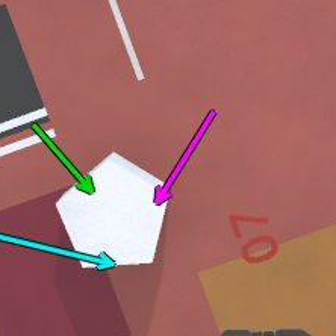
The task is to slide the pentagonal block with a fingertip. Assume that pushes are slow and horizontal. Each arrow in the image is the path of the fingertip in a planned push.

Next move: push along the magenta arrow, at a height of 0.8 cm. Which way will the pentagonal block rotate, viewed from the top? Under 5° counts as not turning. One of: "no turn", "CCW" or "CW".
CW
